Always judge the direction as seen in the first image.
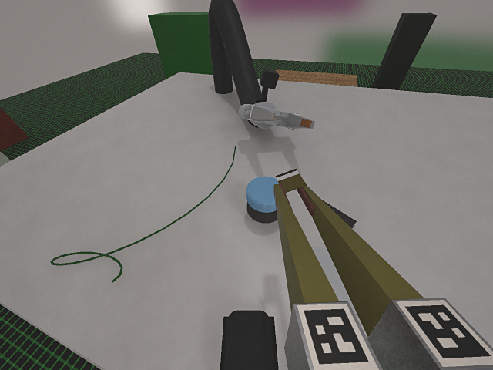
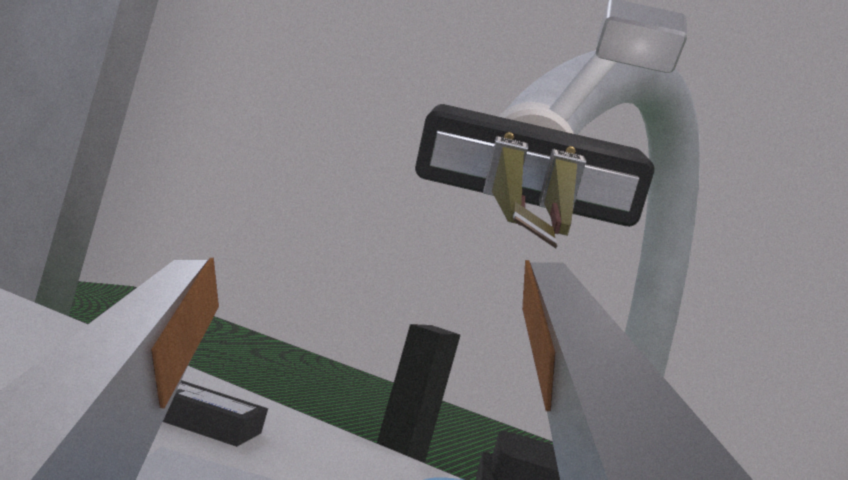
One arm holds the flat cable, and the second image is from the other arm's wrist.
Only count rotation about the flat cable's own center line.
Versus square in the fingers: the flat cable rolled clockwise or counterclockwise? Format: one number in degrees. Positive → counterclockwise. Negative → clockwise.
+21

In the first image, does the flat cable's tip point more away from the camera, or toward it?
away
